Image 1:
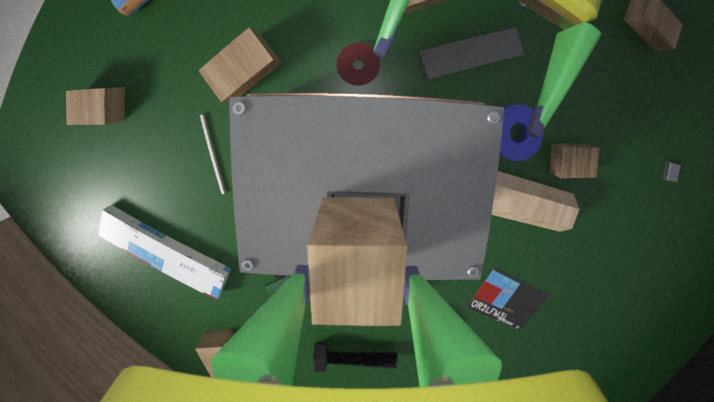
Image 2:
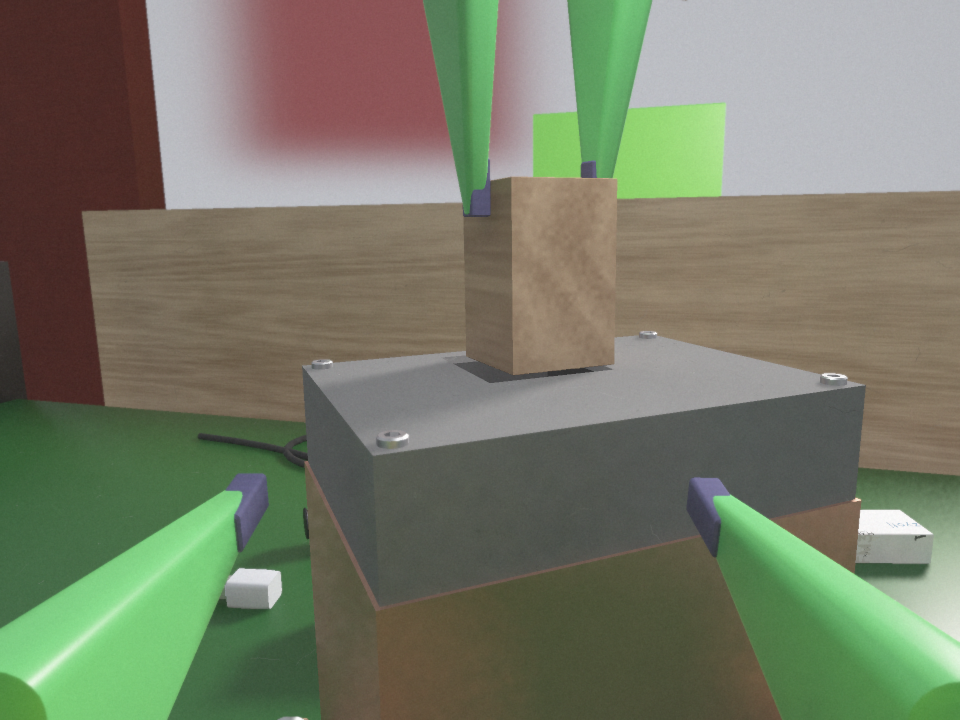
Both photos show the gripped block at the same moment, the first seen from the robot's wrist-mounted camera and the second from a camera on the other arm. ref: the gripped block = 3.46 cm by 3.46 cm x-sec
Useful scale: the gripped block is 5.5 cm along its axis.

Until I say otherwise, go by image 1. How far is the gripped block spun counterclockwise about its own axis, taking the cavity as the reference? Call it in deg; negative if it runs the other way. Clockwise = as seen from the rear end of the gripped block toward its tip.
1
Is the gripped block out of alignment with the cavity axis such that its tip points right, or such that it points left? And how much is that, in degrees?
0 degrees
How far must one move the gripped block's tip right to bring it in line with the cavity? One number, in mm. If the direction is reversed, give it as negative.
4.6
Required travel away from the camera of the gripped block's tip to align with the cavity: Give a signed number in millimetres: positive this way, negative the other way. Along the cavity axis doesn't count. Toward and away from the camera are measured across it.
0.8
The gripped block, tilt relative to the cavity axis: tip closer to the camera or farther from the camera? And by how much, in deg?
1 degree closer
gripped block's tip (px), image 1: [358, 230]
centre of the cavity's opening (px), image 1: [367, 230]
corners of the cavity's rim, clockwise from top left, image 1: [331, 194], [405, 197], [400, 263], [330, 261]
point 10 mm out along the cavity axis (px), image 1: [367, 238]
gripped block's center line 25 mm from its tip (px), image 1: [357, 252]
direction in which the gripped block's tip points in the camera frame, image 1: [0.01, -0.31, 0.95]
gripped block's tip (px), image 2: [537, 360]
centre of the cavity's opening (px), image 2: [523, 363]
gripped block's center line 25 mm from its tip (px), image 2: [537, 281]
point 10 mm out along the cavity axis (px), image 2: [523, 332]
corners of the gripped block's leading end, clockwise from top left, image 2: [466, 356], [556, 348], [614, 364], [513, 375]
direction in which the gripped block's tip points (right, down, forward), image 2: [0.02, 0.99, 0.17]
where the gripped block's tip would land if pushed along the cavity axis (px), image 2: [537, 362]
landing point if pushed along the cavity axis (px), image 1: [358, 229]
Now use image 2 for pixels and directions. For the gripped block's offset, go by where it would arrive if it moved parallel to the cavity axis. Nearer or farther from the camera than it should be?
farther
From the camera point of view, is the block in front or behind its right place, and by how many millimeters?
Behind, 1.7 mm
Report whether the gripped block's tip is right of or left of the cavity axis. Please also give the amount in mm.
4.4 mm right
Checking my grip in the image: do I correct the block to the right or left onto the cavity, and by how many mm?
Left, 4.4 mm
